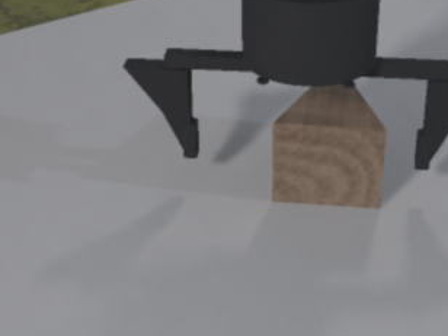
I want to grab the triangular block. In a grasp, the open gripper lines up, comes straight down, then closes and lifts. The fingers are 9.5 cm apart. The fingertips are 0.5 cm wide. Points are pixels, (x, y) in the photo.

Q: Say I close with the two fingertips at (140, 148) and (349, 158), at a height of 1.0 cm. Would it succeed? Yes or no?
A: No
